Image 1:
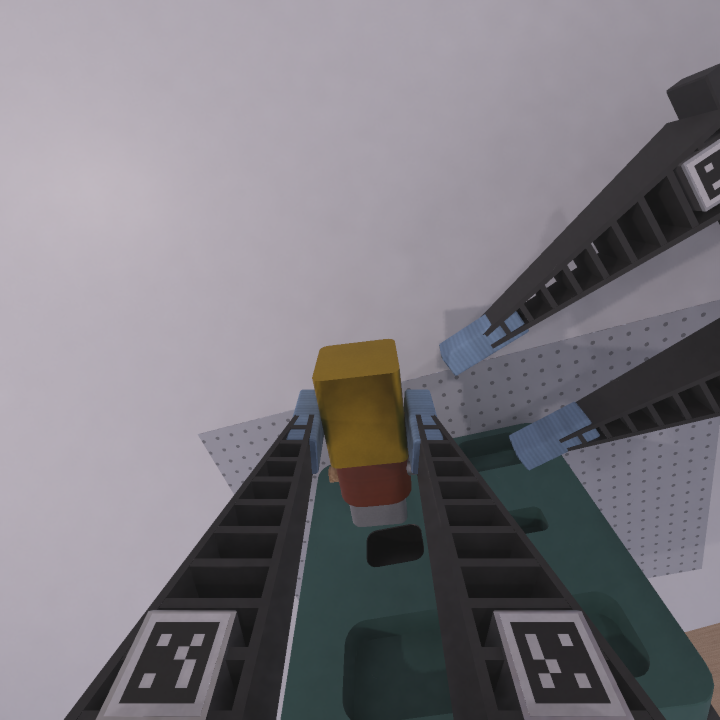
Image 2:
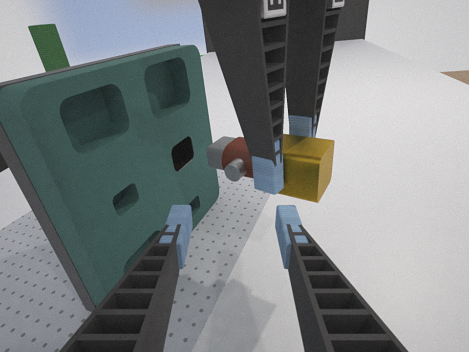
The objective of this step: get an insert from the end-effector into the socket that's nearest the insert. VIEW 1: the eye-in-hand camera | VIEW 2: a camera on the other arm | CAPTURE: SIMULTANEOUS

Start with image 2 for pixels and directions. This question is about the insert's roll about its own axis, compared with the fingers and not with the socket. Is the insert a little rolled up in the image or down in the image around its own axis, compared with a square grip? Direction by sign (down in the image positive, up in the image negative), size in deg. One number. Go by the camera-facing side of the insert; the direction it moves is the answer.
0
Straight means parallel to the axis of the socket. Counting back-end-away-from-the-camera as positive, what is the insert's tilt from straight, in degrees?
-7 degrees
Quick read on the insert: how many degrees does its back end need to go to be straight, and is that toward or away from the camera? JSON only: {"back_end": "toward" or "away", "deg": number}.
{"back_end": "away", "deg": 7}
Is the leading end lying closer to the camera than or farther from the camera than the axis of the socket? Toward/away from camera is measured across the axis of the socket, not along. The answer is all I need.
closer
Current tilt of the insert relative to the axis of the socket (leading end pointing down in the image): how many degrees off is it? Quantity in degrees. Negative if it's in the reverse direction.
-4
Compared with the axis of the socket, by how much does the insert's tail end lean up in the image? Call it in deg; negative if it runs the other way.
-4
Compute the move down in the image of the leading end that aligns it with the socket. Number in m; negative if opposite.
0.0043
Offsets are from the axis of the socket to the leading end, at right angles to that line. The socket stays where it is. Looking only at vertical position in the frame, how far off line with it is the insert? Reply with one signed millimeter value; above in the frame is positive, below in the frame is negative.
+4.3 mm
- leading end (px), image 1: x=380, y=511
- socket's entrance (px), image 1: x=394, y=544
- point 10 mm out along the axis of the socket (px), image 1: x=389, y=531
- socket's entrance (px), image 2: x=183, y=153
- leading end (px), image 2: x=216, y=151
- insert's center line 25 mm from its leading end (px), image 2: x=245, y=156
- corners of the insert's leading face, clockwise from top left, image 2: x=205, y=147, x=224, y=135, x=226, y=154, x=208, y=168
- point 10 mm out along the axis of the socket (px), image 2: x=194, y=154
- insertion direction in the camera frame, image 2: [-0.91, -0.12, 0.39]
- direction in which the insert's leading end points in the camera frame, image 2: [-0.85, -0.19, 0.49]
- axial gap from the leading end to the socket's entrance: 0.0307 m
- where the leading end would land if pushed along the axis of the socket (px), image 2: x=182, y=148
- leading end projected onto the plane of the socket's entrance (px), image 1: x=394, y=552
